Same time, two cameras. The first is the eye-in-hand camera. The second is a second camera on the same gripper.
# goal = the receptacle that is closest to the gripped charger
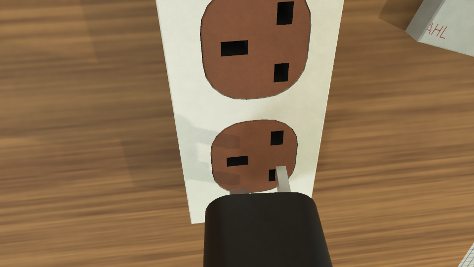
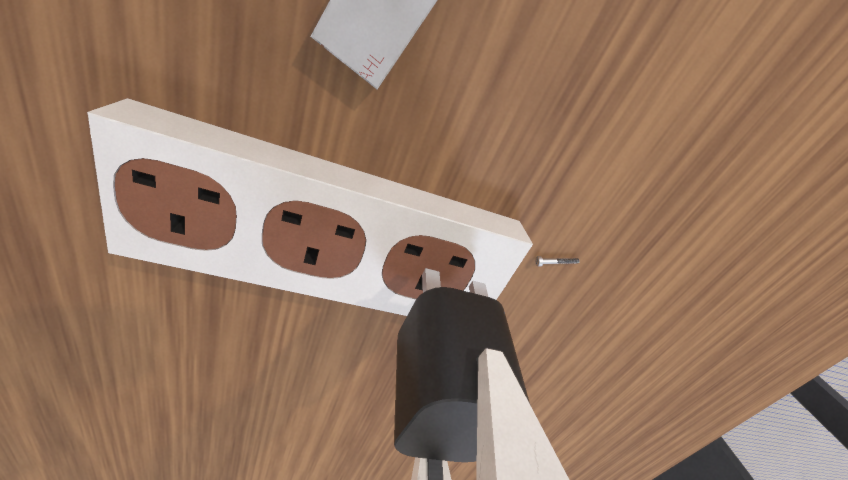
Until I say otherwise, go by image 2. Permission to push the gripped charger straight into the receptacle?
Not yet. Swing the gripped charger's rear end 3 deg to the right and 4 deg toward the viewer, pivoting on its tip. Move the gripped charger 6 mm to the left and 4 mm toward the viewer. Then slide it straight in.
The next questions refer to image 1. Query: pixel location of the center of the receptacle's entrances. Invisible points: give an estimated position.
(254, 159)
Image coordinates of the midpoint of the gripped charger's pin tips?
(256, 190)
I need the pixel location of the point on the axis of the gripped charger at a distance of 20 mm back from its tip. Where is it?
(260, 229)
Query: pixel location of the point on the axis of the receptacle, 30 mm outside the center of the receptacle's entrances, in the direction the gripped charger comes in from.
(267, 213)
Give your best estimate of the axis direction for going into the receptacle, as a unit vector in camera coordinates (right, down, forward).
[-0.12, -0.62, 0.77]
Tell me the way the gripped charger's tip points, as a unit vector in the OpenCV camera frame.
[-0.03, -0.62, 0.78]
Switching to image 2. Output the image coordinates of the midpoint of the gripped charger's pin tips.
(445, 292)
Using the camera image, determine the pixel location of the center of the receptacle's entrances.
(428, 271)
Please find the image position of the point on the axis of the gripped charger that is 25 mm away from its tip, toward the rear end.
(450, 339)
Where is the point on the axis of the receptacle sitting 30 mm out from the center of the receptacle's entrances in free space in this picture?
(435, 319)
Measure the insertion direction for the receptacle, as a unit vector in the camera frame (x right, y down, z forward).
[-0.07, -0.56, 0.82]
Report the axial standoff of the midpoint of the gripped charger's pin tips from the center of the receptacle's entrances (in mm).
11
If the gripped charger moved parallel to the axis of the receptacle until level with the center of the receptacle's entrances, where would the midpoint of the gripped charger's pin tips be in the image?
(442, 276)
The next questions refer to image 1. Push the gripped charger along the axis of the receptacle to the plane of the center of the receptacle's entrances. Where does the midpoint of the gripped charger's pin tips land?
(252, 171)
